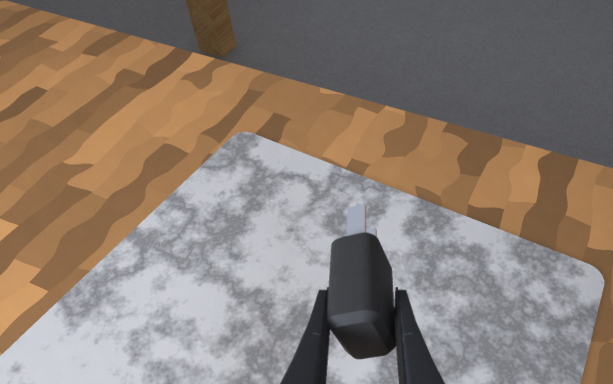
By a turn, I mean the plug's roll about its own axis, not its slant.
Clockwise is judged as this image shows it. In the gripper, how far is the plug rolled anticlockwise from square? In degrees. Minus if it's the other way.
18
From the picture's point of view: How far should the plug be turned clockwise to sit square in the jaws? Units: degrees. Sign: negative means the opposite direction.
18
